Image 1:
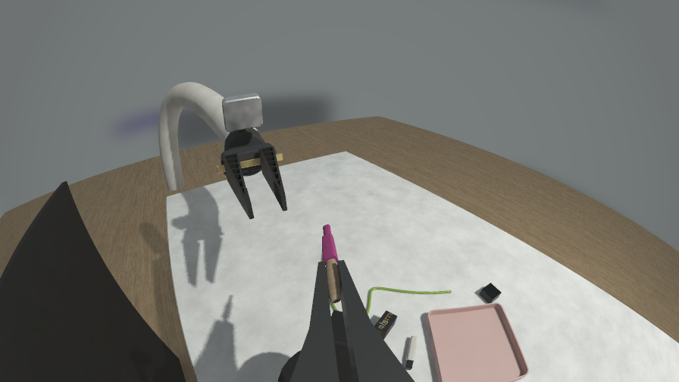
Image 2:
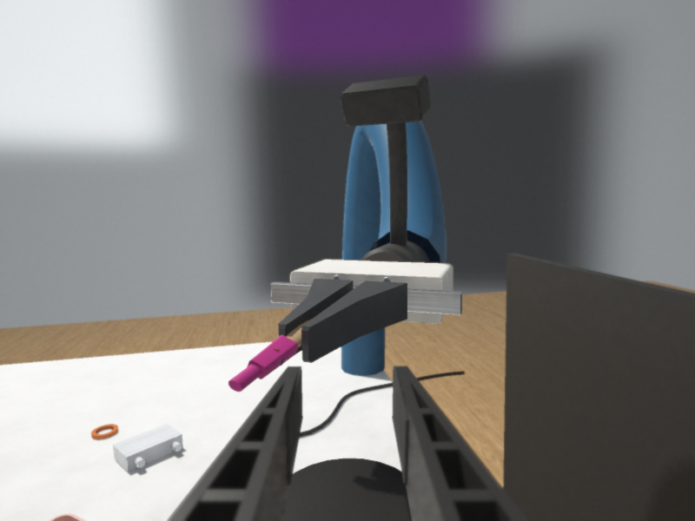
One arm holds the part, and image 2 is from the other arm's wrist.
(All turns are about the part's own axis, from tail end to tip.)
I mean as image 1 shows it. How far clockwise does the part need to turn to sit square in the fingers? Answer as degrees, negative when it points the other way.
24

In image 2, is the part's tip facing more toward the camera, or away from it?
Toward

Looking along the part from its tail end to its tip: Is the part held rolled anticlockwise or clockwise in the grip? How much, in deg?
Anticlockwise, 24 deg

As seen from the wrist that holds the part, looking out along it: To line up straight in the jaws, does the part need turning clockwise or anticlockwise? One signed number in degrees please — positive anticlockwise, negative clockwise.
-24

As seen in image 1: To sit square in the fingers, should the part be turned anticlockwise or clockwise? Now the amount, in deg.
Clockwise, 24 deg
